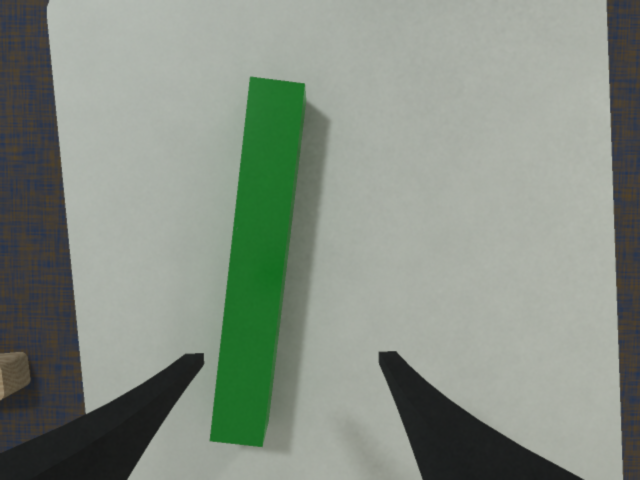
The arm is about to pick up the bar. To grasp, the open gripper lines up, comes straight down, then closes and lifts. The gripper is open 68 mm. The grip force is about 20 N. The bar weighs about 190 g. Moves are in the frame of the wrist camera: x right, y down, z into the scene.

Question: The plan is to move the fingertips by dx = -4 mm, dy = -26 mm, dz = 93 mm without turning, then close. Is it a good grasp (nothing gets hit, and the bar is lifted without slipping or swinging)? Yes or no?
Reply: No

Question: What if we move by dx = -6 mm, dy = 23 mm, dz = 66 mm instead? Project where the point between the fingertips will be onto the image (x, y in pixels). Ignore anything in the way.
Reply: (290, 358)

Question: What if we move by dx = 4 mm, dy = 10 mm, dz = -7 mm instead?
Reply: (299, 390)

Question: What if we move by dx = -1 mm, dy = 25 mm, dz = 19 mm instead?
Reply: (292, 399)

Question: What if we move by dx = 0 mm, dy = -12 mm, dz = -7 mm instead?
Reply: (290, 331)
